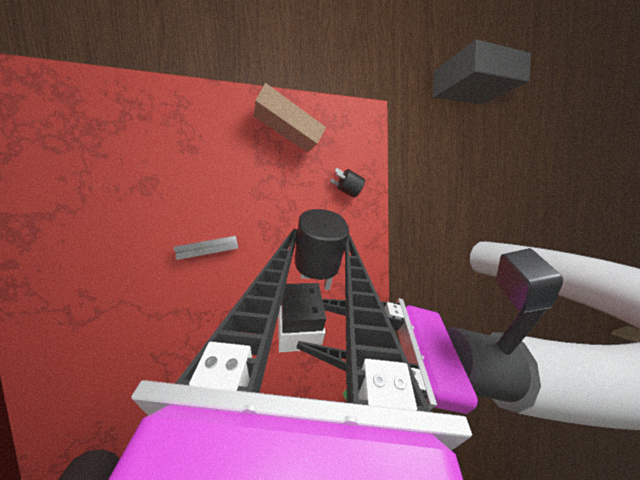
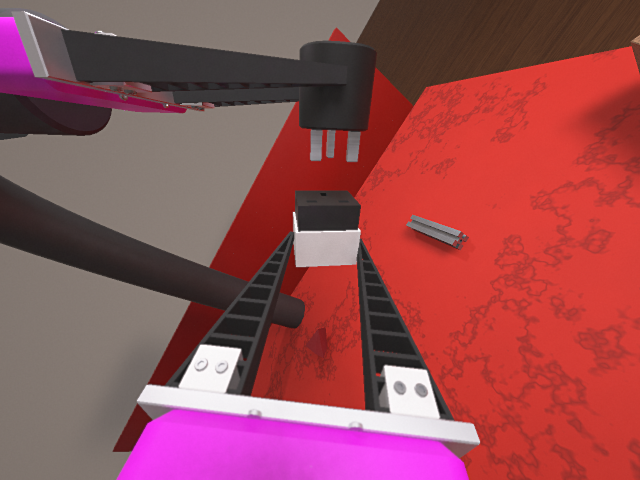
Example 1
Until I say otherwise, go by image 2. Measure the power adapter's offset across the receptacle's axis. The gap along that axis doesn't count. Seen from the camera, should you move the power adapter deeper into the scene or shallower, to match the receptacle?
Deeper
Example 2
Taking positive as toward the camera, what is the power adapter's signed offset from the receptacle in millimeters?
+6.3 mm
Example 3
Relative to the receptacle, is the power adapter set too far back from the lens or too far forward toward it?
Too far forward toward the lens, 6.3 mm.
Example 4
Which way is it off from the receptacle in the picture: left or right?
Right
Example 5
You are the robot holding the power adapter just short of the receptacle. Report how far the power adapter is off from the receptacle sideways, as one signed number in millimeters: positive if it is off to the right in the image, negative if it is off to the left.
+2.4 mm
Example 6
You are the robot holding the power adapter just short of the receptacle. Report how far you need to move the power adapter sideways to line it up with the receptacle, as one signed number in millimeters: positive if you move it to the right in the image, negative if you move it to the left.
-2.4 mm
